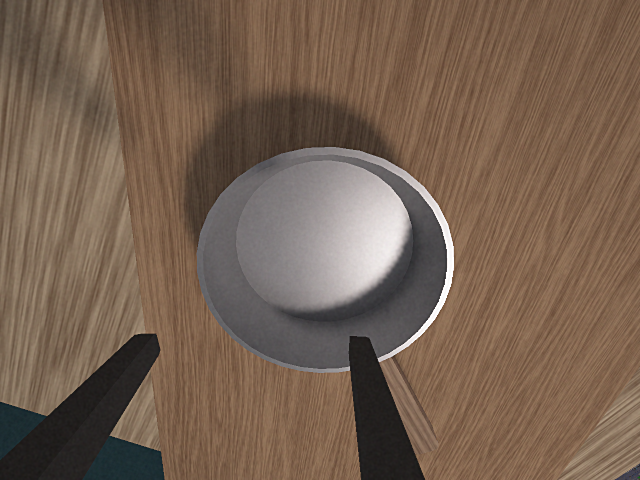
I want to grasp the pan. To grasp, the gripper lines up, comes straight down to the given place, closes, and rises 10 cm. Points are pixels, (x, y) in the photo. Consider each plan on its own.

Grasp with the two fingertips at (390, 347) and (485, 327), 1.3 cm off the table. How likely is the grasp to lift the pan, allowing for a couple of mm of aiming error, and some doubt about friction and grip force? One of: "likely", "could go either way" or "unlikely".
unlikely

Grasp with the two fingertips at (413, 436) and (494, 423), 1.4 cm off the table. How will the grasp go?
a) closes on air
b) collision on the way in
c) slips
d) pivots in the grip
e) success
a
